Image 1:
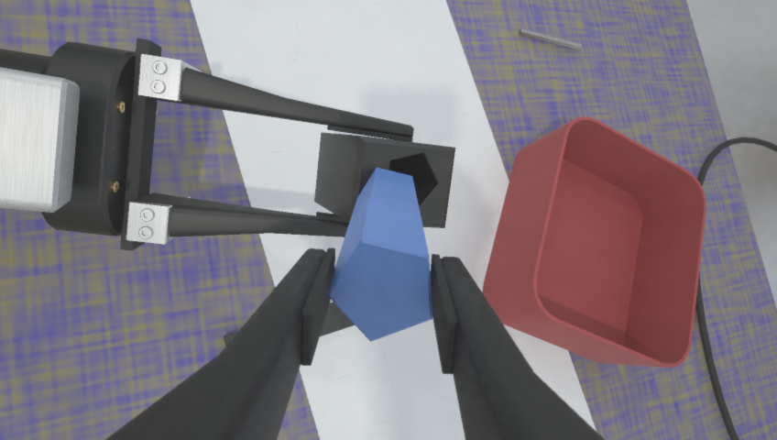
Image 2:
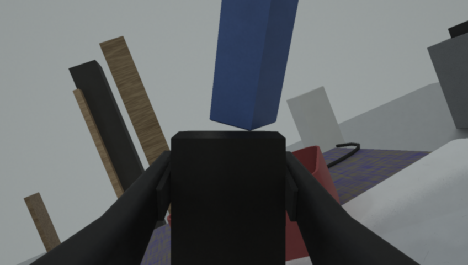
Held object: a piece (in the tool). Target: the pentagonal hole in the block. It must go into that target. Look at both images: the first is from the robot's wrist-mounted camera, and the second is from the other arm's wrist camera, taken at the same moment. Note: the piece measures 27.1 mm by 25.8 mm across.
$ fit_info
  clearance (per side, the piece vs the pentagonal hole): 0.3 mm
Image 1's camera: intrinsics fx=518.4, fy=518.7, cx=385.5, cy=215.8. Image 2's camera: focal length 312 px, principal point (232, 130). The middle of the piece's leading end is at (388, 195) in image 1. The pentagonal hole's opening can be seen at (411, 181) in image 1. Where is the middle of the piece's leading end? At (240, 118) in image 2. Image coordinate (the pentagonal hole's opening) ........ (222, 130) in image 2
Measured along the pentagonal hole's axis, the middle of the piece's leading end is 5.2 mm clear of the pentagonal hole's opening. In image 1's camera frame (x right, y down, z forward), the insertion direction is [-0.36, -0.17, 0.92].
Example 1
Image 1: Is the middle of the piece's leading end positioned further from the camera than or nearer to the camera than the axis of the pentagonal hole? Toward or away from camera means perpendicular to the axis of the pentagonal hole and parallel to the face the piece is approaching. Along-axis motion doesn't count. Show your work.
Image 1: tip at (388, 195), pentagonal hole at (411, 181)
Image 2: tip at (240, 118), pentagonal hole at (222, 130)
Let g be the gap along the axis, d the offset away from image 1's camera, and s the offset downward in image 1
s ≈ 9.5 mm
In image 1 it looks -8.6 mm out along the axis: 0.42 g + 0.91 d - 0.04 s = -8.6
In image 2 it looks 5.1 mm out along the axis: 1.0 g + 0.01 d = 5.1
Solving: g = 5.2 mm, d = -11.4 mm
=> nearer
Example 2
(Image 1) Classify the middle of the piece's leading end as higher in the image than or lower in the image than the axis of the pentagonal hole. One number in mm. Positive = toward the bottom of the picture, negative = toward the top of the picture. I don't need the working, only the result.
9.5
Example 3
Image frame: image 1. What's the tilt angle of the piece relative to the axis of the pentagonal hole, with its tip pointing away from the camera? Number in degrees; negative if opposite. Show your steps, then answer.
Tip at (388, 195)
50 mm back along its center line: (387, 223)
If it were straight, that would be at (437, 213)
The difference has a component of 40.6 px nearer to the camera
At about 2.43 px/mm, that's 40.6 / 2.43 = 16.7 mm
Its back end leans asin(16.7 / 50) = 20° that way, so its tip points further from the camera
=> 20
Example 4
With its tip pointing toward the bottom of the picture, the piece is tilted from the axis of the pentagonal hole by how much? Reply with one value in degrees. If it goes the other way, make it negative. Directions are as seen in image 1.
-10
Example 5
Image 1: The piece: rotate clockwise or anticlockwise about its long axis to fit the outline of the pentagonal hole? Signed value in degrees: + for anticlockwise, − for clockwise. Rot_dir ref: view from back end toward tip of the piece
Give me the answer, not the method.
24
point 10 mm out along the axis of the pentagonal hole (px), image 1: (420, 183)
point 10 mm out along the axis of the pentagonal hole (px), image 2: (222, 108)
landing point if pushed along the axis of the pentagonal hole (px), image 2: (240, 131)
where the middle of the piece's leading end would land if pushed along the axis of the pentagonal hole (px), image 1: (384, 194)
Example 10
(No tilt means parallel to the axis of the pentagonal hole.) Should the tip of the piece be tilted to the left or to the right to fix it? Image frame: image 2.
The tip should be tilted to the right.
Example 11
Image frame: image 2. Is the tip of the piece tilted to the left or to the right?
The tip is tilted to the left.
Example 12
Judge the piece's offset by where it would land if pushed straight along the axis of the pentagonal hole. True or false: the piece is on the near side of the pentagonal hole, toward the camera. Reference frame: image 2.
True
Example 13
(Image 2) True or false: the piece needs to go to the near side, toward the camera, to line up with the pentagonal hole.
False
